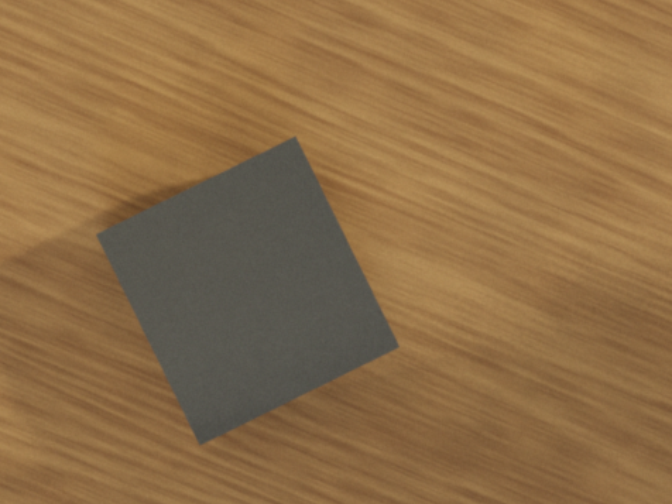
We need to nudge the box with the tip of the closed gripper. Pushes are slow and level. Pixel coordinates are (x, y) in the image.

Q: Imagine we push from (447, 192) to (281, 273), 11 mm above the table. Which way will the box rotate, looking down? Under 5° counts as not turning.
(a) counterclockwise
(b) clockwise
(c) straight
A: c
